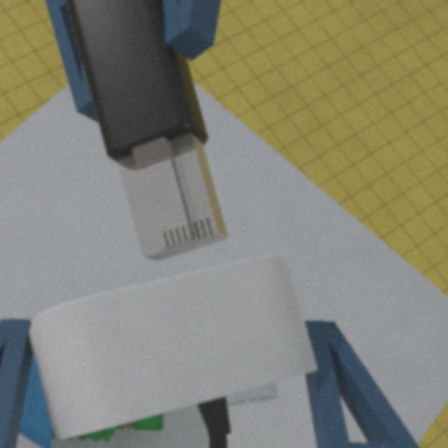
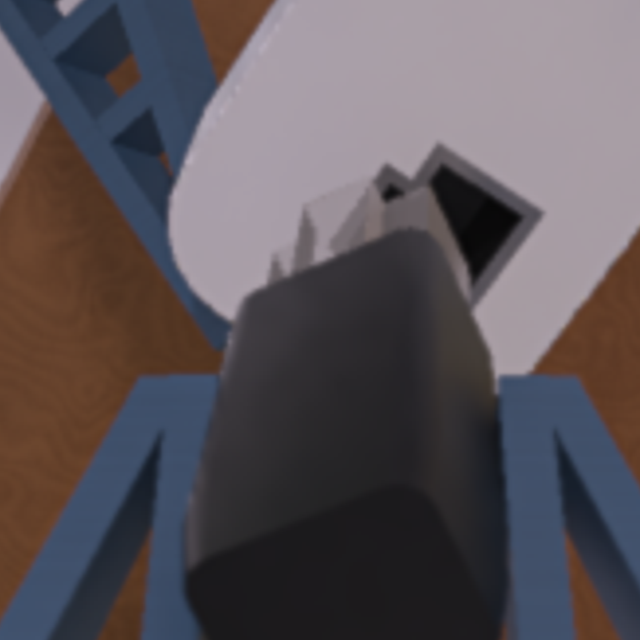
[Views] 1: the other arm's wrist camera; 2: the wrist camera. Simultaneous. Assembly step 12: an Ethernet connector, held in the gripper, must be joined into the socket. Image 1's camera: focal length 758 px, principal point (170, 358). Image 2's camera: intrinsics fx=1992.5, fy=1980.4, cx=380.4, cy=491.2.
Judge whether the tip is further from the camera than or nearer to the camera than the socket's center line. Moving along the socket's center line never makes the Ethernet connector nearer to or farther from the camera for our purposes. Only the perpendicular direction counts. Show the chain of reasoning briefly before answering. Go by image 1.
Image 1: tip at (186, 248), socket at (182, 293)
Image 2: tip at (371, 259), socket at (435, 256)
Let g be the gap along the axis, d the offset away from image 1's camera, and s the offset to the right in image 1
s ≈ 2.3 mm
In image 1 it looks 6.2 mm out along the axis: 0.99 g - 0.12 d = 6.2
In image 2 it looks 0.1 mm out along the axis: 0.32 g + 0.75 d + 0.58 s = 0.1
Solving: g = 5.8 mm, d = -4.1 mm
=> Nearer
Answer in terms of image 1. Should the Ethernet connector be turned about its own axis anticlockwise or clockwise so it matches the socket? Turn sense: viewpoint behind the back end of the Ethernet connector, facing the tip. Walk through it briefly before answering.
Across its tip, its midline runs from (150, 259) to (223, 235)
Matched to the socket, that would run from (149, 256) to (222, 240)
So it's rolled about 32° clockwise
=> Anticlockwise
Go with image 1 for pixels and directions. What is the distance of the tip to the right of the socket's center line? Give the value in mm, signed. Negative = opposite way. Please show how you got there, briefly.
Tip at (186, 248), socket at (182, 293)
Gap along the axis ≈ 5.8 mm
Pushed straight in, it lands at (196, 285)
Its miss has a component of 15.8 px to the right
Scale that way ≈ 6.72 px/mm
Offset = 15.8 / 6.72 = 2.4 mm
=> 2.4
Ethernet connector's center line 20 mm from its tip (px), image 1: (151, 118)
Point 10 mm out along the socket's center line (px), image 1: (165, 230)
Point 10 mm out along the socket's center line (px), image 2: (435, 305)
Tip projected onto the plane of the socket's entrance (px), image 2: (373, 232)
